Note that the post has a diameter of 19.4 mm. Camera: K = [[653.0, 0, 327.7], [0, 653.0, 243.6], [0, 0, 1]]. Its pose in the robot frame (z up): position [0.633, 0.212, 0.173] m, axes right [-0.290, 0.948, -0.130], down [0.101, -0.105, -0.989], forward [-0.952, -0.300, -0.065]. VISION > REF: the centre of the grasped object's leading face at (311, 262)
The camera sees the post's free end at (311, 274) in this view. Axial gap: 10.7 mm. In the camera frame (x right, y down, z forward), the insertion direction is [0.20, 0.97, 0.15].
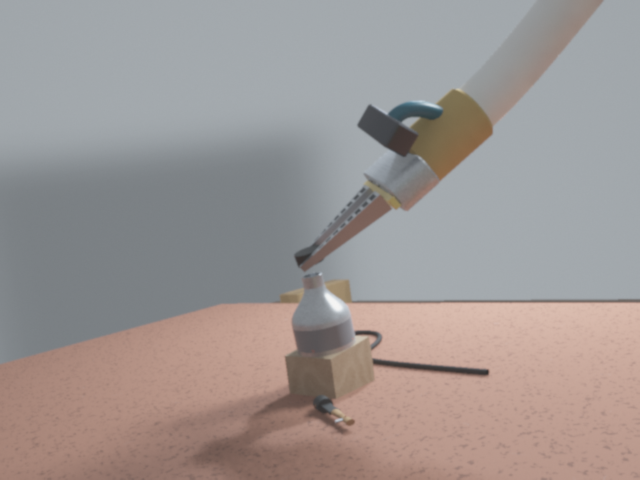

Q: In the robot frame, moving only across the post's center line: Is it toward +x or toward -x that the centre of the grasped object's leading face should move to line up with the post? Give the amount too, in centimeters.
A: Hard to tell from this view: somewhere between 0.30 cm +x and 1.40 cm +x. I'd look again from closer, or from another side.
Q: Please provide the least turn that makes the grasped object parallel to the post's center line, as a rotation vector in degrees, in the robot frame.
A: [-6, -8, 0]
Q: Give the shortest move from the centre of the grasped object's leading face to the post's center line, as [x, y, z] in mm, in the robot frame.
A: [4.9, -0.5, -0.5]
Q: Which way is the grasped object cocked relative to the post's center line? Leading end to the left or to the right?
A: Right
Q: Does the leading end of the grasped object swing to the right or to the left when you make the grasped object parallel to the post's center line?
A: Left
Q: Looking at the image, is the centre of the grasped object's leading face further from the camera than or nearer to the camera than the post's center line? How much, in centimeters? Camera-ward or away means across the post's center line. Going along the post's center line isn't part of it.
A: Hard to tell from this view: somewhere between 1.10 cm nearer and 0.90 cm further. I'd look again from closer, or from another side.
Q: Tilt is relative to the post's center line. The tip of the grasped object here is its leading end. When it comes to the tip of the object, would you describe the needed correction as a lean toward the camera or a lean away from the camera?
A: Toward
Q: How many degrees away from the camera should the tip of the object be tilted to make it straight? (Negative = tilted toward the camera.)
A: -5.5°
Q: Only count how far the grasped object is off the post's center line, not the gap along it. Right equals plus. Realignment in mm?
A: -2.2 mm
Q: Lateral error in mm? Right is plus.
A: 2.2 mm
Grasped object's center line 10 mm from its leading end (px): (307, 252)
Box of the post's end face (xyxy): [301, 272, 321, 277]
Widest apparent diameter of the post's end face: 21 px
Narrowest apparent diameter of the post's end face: 4 px
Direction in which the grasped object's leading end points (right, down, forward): [0.33, 0.91, 0.24]
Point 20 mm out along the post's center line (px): (307, 253)
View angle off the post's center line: 79.2°
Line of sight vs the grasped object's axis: 74.9°
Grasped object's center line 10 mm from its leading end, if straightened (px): (309, 251)
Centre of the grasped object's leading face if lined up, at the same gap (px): (309, 263)
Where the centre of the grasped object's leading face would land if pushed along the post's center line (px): (313, 273)
